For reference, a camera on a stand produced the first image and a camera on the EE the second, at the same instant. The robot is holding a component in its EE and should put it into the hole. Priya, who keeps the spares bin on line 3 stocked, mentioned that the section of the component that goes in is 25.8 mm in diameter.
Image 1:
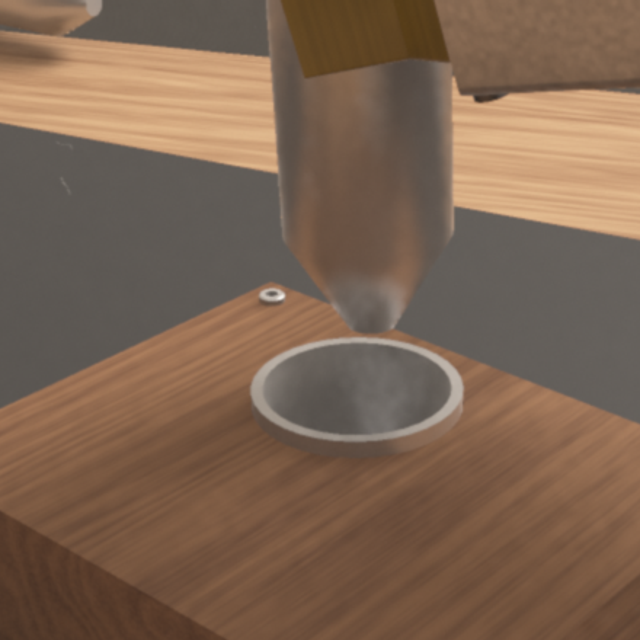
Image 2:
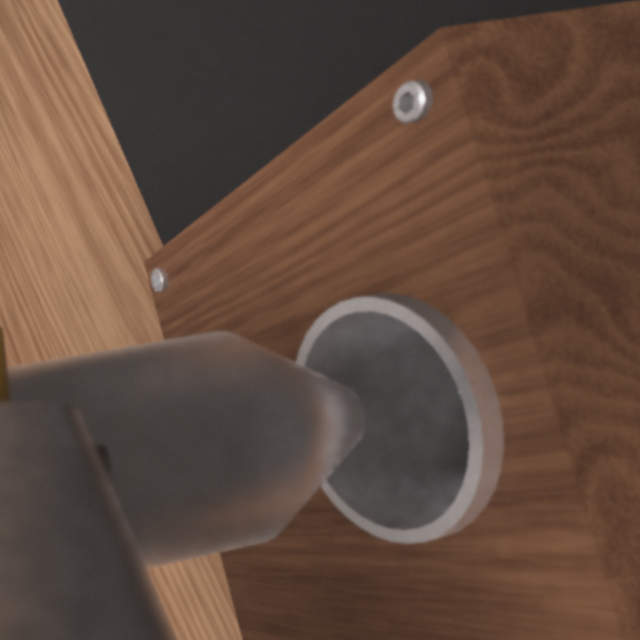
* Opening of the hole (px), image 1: (357, 386)
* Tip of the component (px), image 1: (371, 323)
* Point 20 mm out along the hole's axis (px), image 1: (355, 269)
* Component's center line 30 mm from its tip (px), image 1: (364, 138)
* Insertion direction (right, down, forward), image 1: [-0.02, 0.86, 0.52]
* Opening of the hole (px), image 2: (374, 421)
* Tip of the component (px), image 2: (344, 415)
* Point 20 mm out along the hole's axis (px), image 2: (239, 453)
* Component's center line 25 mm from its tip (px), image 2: (158, 452)
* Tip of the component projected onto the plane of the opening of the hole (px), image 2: (400, 401)
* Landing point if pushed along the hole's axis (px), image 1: (372, 369)
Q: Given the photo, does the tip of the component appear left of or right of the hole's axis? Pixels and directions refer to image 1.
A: Right
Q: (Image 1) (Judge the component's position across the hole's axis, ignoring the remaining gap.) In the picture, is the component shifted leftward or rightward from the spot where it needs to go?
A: It's shifted rightward.
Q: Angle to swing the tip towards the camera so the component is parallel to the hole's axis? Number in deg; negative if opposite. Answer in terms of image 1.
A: -1.0
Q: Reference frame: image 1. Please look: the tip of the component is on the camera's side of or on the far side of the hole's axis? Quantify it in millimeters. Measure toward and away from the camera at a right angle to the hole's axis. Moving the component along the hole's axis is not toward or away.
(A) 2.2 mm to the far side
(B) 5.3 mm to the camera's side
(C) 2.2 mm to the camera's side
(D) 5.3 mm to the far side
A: D
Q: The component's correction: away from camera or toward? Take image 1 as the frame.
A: Toward the camera.
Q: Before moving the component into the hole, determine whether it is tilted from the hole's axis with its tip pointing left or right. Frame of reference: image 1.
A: Right
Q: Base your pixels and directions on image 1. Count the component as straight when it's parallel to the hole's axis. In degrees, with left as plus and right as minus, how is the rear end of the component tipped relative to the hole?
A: +1.7°
